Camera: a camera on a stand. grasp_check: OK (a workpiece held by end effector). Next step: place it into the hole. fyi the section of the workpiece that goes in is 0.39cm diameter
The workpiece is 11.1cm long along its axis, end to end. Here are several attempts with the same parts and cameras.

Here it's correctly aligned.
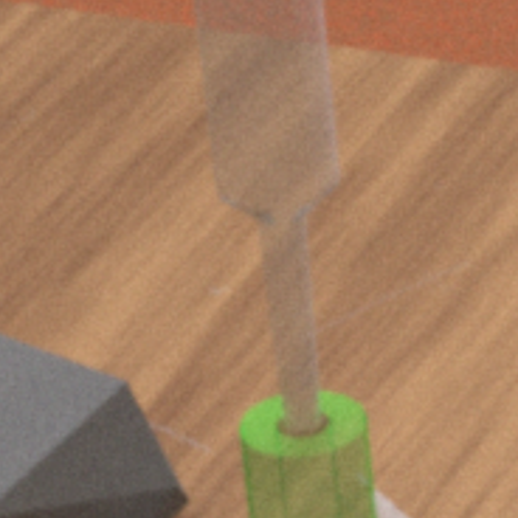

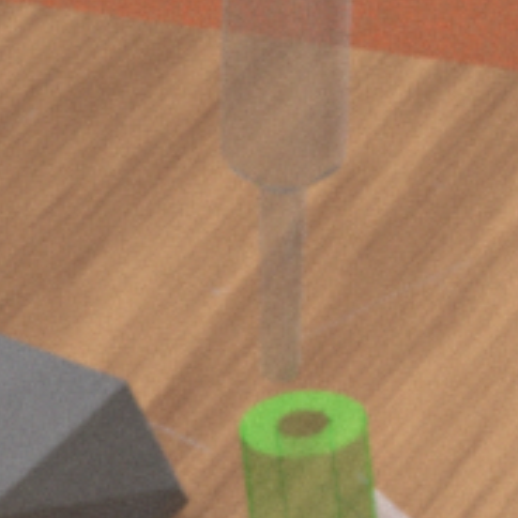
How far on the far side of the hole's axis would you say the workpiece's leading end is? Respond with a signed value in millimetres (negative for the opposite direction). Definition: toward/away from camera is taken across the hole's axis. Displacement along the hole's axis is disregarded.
0

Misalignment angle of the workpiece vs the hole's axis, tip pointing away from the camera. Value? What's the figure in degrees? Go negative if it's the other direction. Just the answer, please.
9

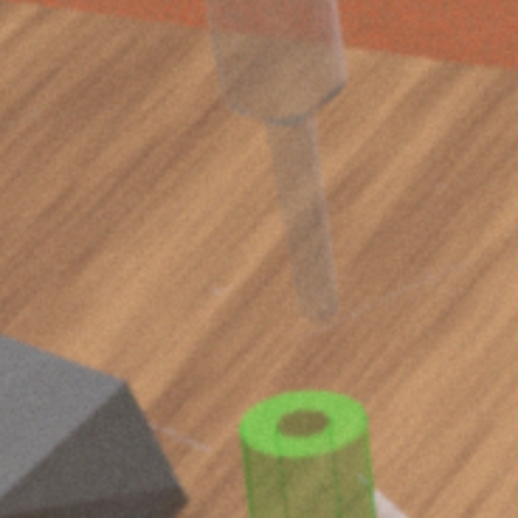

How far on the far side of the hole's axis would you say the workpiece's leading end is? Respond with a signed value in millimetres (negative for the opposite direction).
-2

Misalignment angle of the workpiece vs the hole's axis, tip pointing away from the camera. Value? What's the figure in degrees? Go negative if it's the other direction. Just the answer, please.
7

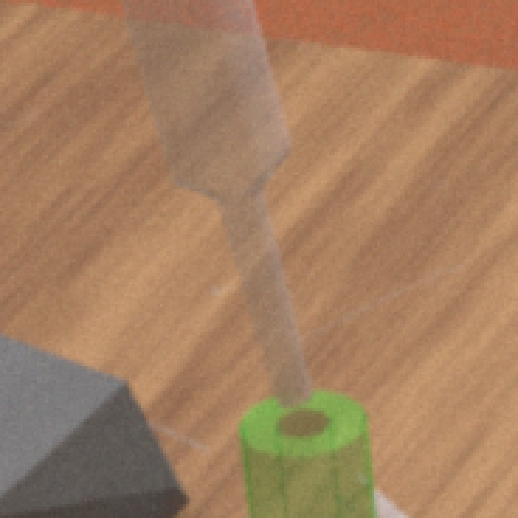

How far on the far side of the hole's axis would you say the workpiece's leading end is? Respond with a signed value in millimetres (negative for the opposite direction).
2

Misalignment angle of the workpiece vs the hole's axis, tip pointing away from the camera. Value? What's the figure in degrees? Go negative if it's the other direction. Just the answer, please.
-2

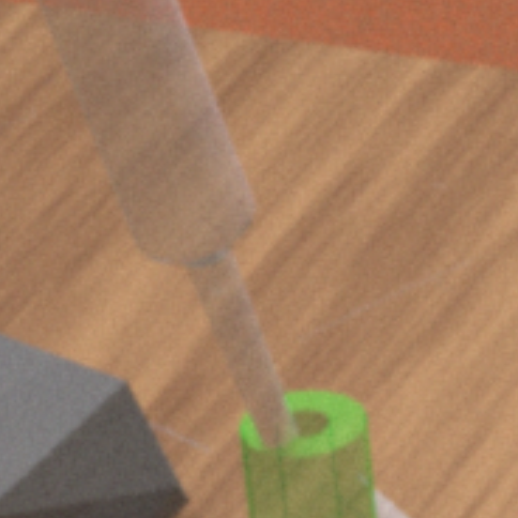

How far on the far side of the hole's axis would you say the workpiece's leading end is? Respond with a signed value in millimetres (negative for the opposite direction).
-2

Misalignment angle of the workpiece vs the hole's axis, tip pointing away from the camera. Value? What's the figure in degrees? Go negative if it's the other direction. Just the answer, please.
6

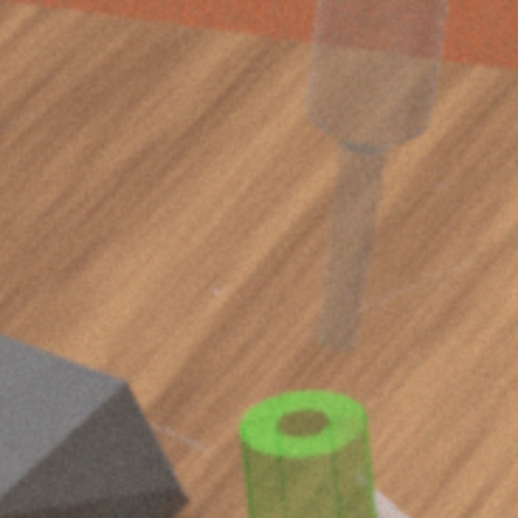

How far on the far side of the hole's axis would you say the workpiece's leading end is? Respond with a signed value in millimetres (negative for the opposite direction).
1

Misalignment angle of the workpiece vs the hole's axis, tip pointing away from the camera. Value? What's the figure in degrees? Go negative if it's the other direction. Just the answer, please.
5

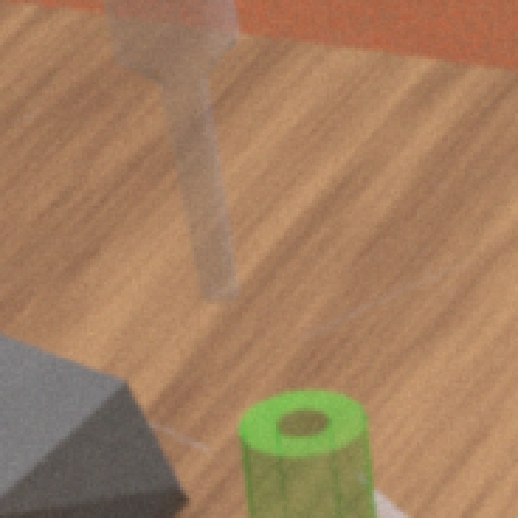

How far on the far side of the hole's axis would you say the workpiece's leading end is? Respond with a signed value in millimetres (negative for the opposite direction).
-2

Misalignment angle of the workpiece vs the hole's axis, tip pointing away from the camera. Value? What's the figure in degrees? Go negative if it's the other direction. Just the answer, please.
-3

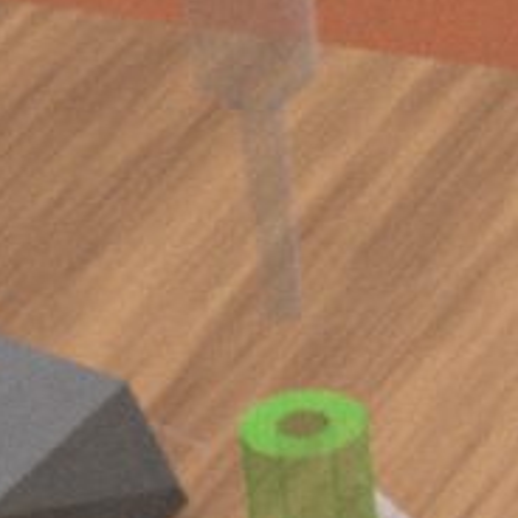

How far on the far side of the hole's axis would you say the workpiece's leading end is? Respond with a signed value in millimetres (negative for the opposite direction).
1

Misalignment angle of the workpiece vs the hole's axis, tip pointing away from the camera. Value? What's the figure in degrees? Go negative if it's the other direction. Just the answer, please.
0
